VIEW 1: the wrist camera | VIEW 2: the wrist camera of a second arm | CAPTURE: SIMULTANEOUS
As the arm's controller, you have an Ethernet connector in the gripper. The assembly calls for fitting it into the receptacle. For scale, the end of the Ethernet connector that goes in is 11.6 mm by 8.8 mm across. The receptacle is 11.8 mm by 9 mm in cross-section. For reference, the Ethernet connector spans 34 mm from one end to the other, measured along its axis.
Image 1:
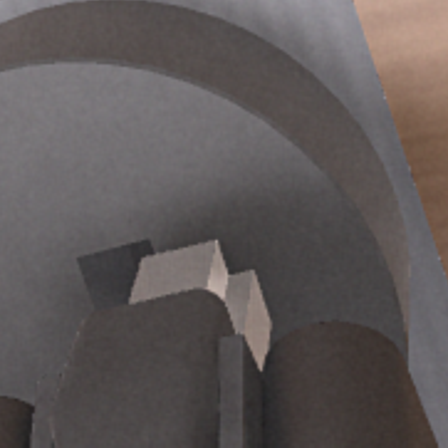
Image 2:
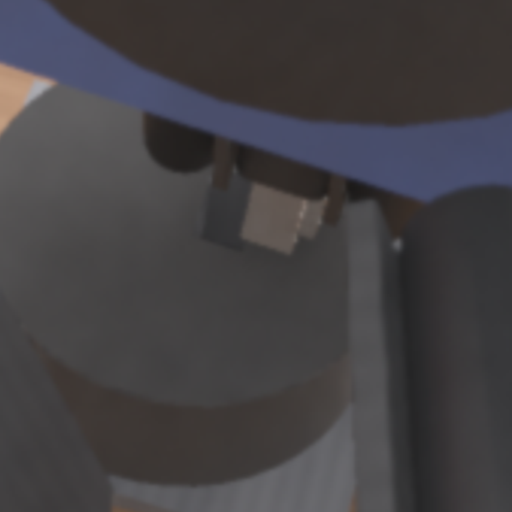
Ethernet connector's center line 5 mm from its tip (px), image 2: [283, 187]
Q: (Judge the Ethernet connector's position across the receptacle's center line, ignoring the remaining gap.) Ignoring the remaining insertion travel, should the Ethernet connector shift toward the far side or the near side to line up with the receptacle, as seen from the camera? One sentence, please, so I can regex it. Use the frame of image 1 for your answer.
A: It should shift toward the far side.
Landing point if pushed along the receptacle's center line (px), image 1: [204, 295]
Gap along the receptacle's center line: 2.6 mm
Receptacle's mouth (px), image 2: [228, 208]
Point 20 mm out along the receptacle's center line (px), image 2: [247, 106]
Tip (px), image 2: [277, 211]
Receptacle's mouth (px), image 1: [135, 309]
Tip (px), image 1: [200, 309]
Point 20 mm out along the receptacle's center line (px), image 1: [91, 431]
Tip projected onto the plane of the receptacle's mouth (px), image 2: [274, 223]
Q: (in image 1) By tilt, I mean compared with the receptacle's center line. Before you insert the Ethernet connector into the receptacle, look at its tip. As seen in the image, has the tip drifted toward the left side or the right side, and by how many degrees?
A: The left side, 2 degrees
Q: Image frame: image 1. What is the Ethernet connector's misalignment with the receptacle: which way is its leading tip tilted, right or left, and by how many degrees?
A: Left, 2 degrees
